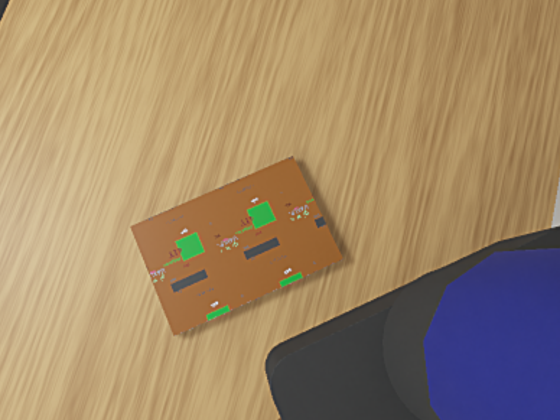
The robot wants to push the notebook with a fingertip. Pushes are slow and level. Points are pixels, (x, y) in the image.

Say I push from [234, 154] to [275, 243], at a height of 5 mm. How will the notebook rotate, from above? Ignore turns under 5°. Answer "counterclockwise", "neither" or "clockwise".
clockwise
